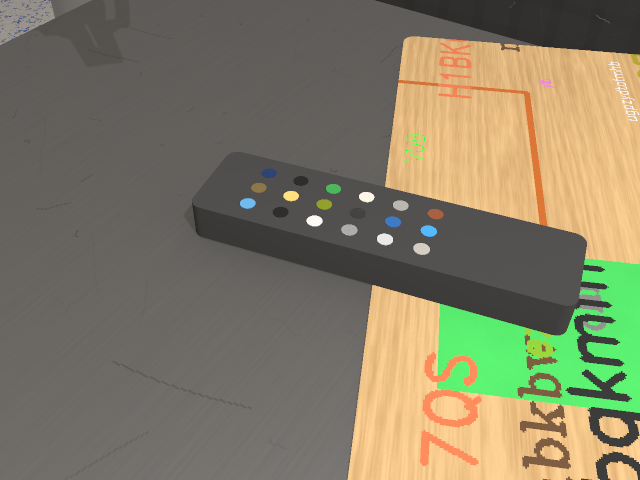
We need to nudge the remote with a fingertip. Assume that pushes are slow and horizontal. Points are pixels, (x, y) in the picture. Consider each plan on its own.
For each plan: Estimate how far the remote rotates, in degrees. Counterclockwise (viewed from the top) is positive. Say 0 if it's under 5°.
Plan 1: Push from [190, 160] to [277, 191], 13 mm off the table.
0
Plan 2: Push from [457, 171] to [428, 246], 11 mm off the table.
-20
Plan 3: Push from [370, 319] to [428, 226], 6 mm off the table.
34
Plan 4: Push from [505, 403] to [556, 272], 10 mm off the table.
19
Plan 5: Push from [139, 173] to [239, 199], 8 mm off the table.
0
